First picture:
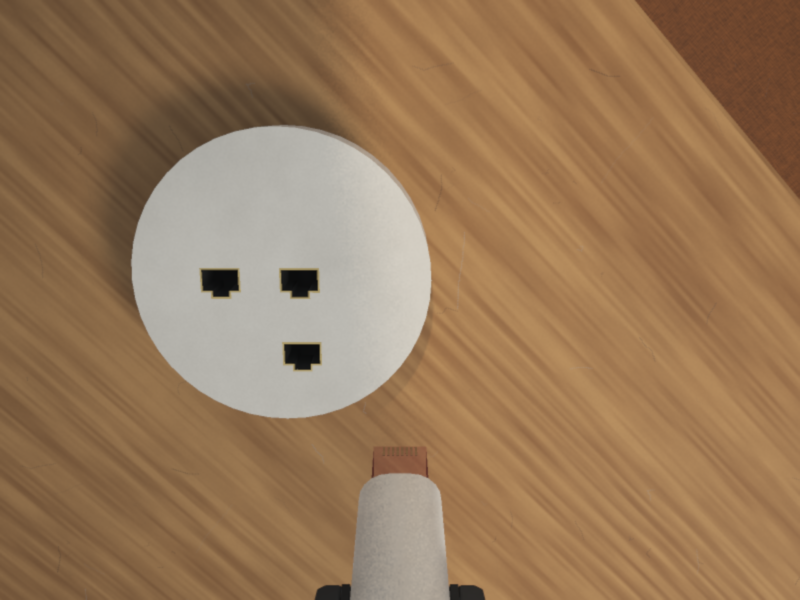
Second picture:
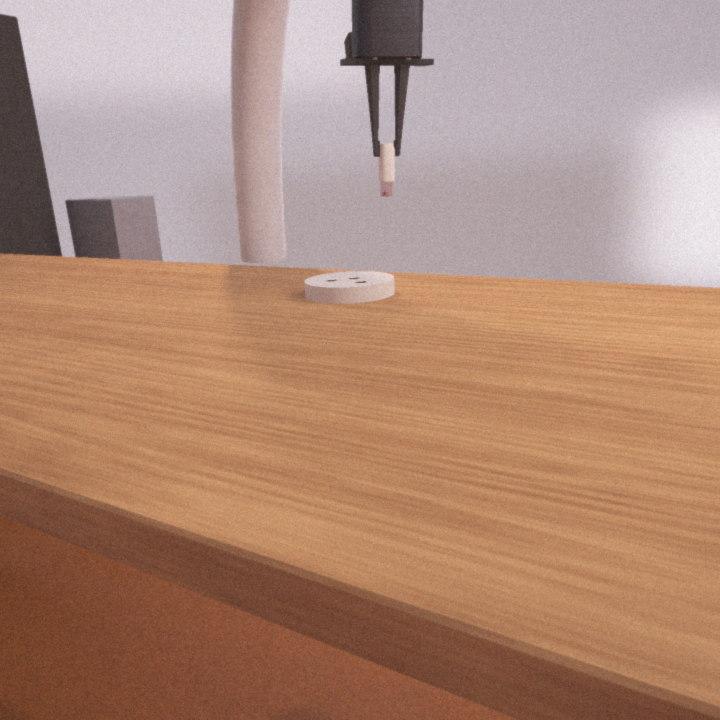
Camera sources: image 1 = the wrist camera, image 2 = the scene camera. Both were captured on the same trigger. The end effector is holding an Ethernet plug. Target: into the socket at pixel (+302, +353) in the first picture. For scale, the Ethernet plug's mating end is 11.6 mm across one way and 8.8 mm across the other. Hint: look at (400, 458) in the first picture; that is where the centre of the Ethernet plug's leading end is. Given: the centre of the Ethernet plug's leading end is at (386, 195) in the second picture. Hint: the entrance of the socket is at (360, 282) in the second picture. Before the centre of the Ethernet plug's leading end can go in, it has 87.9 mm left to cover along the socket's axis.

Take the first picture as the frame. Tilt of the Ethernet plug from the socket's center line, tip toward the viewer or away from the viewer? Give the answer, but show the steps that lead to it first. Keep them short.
If it were straight, the Ethernet plug would be seen about 28° from end-on
It's seen about 33° from end-on
Its back end leans 33 - 28 = 5° away from the viewer, so its tip points toward the viewer
Answer: Toward

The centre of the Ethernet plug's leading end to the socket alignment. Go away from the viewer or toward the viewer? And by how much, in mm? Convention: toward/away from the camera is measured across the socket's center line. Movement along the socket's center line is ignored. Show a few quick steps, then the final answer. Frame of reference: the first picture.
The first picture: tip at (400, 458), socket at (302, 353)
The second picture: tip at (386, 195), socket at (360, 282)
Let g be the gap along the axis, d the offset away from the first picture's camera, and s the offset to the right in the first picture
s ≈ 31.9 mm
In the first picture it looks 13.3 mm out along the axis: 0.36 g + 0.92 d - 0.17 s = 13.3
In the second picture it looks 89.3 mm out along the axis: 0.98 g - 0.18 d + 0.01 s = 89.3
Solving: g = 88.2 mm, d = -14.2 mm
Answer: 14.2 mm away

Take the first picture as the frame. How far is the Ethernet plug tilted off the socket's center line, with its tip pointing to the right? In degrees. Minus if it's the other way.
-2
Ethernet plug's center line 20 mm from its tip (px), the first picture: (400, 516)
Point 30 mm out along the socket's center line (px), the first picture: (288, 387)
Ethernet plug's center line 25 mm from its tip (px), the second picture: (386, 171)
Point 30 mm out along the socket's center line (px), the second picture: (359, 254)
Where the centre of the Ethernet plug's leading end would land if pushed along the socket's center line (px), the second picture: (389, 278)
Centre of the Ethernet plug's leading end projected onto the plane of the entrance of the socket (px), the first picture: (402, 335)
